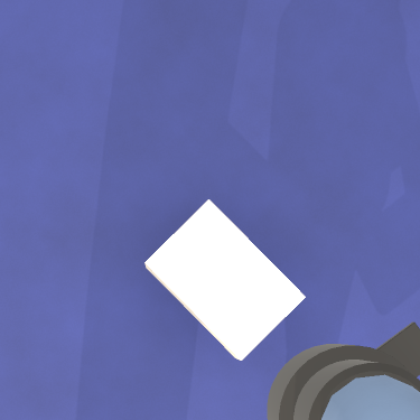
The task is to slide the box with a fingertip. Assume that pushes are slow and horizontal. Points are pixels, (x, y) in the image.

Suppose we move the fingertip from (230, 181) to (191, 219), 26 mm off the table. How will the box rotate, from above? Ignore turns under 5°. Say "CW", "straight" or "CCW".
CCW
